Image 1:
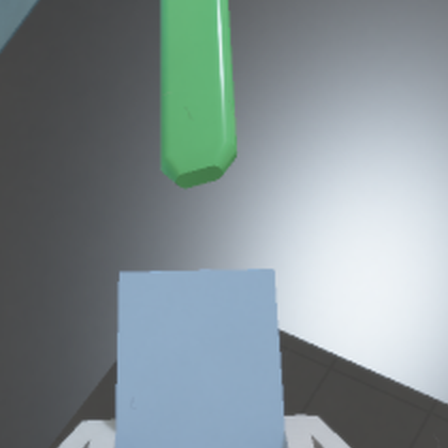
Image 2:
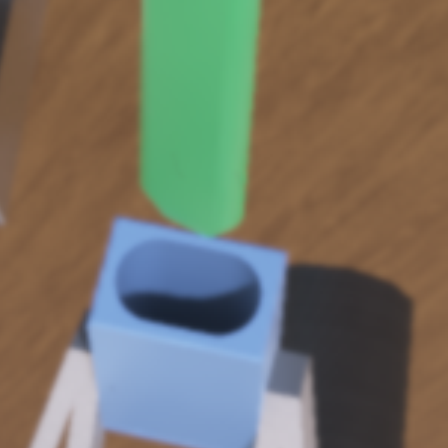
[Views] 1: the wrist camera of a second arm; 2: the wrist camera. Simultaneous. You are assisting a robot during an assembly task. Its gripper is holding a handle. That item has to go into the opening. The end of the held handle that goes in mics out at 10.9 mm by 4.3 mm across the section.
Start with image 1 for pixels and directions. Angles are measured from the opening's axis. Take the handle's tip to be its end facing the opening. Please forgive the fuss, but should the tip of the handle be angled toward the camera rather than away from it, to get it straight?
No
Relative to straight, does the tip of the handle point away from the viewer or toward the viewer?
toward
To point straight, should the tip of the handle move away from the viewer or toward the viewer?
away
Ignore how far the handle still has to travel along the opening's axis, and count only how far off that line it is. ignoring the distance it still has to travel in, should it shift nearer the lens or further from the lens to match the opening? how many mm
further from the lens, 0.6 mm
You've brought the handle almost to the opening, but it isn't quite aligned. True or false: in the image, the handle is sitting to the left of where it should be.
False
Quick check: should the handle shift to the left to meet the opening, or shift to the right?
It should shift to the left.
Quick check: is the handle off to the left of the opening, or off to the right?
It's off to the right.
